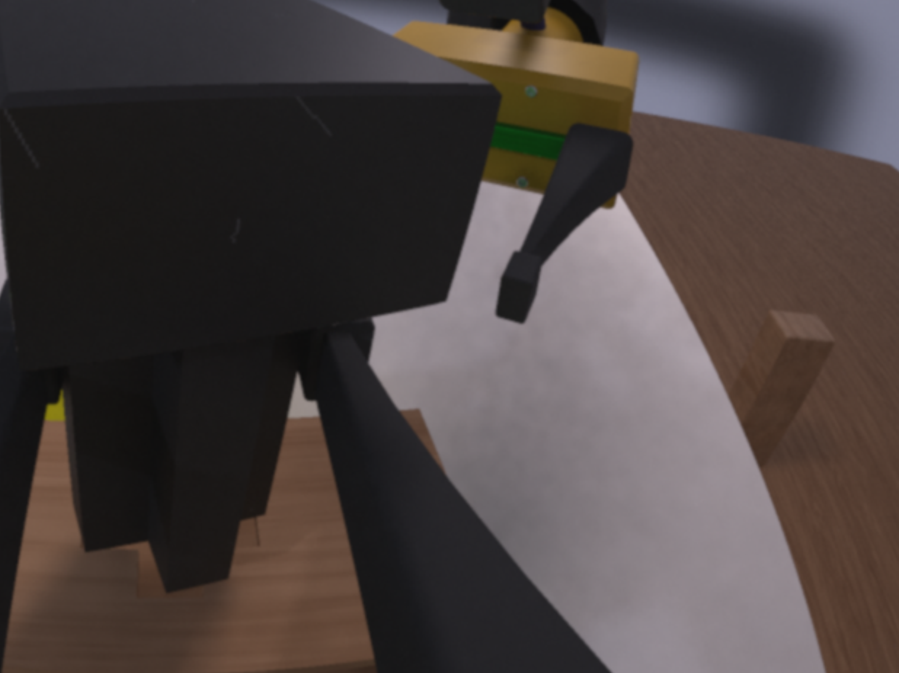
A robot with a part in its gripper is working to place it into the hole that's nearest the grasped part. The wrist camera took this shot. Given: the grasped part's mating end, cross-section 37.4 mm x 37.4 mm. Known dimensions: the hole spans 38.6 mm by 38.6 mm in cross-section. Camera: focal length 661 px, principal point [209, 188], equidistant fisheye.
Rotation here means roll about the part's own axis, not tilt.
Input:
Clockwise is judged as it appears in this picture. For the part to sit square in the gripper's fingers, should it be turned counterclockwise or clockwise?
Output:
clockwise
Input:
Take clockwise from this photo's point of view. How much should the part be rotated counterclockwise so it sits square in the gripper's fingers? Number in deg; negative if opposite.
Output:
-16.2
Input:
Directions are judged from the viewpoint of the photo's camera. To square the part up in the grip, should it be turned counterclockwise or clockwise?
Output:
clockwise
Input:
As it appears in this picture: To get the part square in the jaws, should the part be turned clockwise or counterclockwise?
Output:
clockwise
